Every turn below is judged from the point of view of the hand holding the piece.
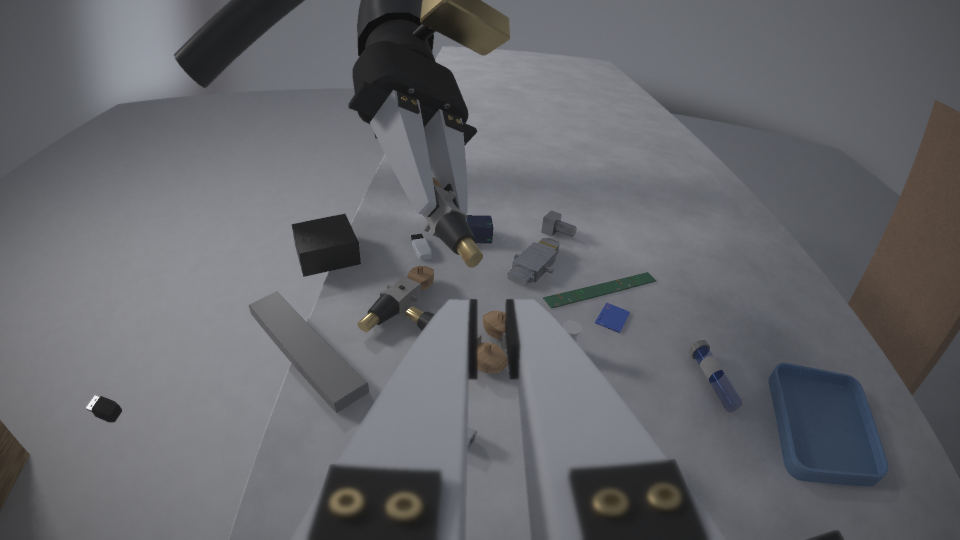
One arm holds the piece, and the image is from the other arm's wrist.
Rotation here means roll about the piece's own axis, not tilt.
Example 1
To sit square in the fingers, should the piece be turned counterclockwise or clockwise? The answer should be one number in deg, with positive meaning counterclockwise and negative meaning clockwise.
-7
